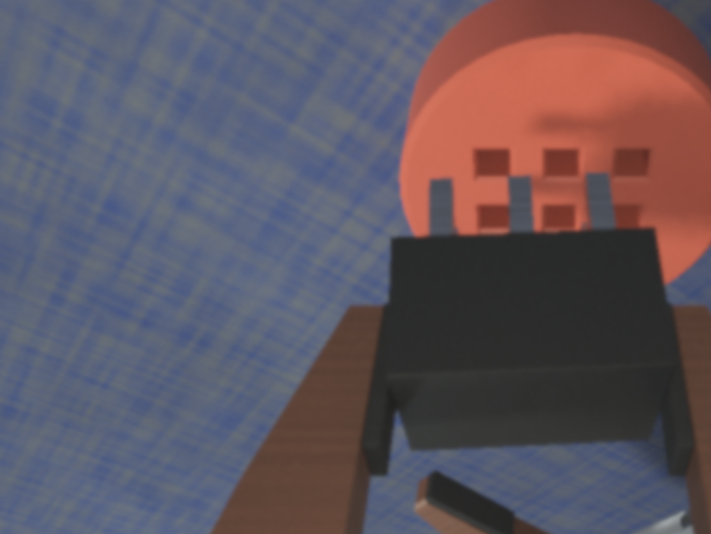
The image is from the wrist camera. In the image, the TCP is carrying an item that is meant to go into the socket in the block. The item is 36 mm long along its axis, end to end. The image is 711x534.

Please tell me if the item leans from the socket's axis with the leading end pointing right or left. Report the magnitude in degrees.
Left, 3°
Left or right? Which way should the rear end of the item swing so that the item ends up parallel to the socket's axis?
Left
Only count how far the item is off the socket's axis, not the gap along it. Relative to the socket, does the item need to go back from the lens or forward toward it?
Back from the lens, 6.9 mm.
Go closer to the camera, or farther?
Farther.
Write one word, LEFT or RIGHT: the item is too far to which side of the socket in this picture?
LEFT
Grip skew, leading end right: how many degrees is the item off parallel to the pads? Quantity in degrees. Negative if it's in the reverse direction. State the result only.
-3
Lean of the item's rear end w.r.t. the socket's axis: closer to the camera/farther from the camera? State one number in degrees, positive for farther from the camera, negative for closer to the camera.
12
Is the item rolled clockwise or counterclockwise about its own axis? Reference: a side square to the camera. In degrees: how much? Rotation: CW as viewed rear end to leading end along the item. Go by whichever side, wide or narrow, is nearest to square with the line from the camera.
Clockwise, 2°
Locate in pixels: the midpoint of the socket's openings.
(562, 193)
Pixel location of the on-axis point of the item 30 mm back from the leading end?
(529, 371)
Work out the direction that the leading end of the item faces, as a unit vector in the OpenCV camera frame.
[-0.05, -0.88, 0.47]
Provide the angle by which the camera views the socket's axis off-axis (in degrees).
38°
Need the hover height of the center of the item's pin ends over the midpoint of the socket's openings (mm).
12.7 mm
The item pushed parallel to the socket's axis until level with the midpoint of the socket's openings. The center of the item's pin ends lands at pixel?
(519, 161)
